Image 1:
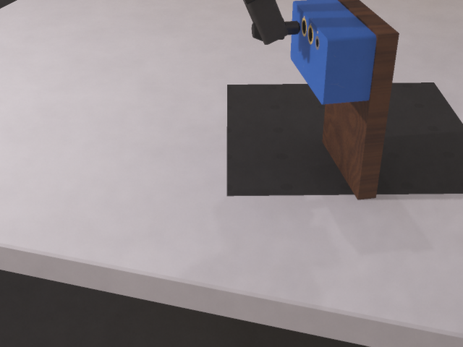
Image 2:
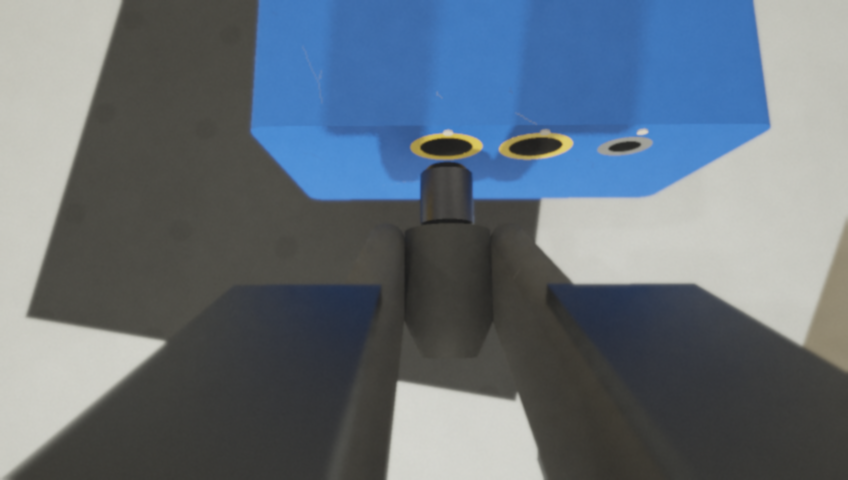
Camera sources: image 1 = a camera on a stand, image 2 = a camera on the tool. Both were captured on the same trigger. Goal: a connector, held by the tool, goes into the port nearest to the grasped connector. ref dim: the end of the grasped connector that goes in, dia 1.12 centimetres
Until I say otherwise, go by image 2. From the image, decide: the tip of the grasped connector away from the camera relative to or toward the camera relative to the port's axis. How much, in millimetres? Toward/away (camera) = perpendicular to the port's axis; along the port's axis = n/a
Away, 0.1 mm
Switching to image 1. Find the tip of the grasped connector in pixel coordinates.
x=298, y=27
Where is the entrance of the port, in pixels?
x=304, y=27
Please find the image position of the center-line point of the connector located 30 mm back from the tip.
x=263, y=29
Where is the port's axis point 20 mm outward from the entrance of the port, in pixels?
x=280, y=28
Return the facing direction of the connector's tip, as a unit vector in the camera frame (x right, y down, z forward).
[0.98, -0.10, 0.14]
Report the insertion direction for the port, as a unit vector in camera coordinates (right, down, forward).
[0.99, -0.10, 0.14]
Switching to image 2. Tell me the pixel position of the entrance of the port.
x=446, y=147
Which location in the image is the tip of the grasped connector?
x=446, y=167
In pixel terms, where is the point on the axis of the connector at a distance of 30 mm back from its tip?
x=448, y=309
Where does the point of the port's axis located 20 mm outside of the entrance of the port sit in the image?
x=447, y=239
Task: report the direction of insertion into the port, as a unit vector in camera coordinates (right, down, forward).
[0.00, -0.99, 0.17]
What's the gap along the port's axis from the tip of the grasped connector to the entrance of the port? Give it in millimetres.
4.5 mm
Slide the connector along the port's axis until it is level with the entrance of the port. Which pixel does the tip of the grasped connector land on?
x=445, y=147
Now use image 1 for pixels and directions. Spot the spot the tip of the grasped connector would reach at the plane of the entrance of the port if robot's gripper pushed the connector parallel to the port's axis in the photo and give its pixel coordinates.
x=304, y=27
